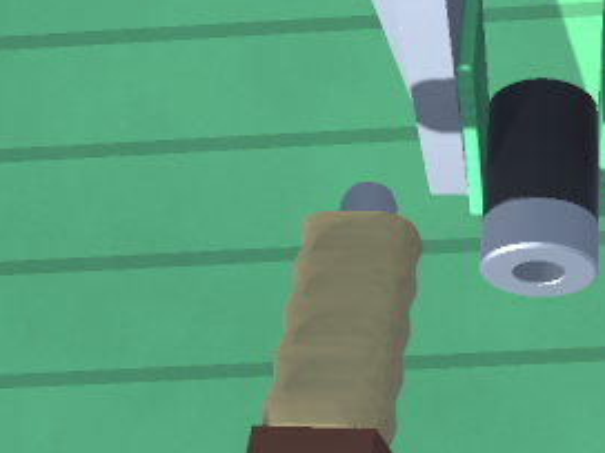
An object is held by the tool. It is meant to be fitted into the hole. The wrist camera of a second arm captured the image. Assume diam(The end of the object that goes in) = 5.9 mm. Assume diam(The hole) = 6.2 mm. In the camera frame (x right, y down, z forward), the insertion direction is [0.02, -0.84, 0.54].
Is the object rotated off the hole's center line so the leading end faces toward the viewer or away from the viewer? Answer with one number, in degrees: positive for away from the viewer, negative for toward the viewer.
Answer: 1
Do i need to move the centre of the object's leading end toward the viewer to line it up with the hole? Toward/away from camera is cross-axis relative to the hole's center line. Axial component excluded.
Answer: No
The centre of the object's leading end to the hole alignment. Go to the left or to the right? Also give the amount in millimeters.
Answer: 19.4 mm right
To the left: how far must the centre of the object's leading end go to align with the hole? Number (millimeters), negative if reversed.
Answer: -19.4
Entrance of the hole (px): (538,273)
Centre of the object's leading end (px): (371,192)
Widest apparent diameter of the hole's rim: 52 px
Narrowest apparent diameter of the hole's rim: 23 px
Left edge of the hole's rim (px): (513,271)
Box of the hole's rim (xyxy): [513, 261, 564, 284]
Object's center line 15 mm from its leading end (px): (348,322)
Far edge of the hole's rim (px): (536,284)
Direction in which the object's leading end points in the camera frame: [0.07, -0.82, 0.56]
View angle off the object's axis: 60 degrees
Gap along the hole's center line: 0.3 mm
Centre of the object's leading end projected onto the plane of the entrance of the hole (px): (372,190)
